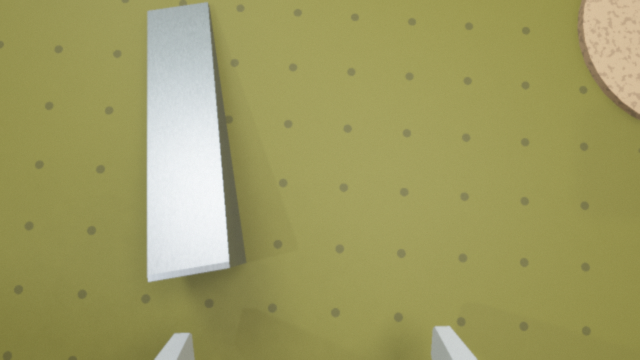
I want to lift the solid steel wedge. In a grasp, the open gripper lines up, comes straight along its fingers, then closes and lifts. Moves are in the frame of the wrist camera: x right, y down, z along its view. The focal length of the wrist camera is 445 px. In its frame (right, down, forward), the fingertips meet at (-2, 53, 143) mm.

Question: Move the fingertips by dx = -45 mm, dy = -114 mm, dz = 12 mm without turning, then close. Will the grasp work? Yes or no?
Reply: No
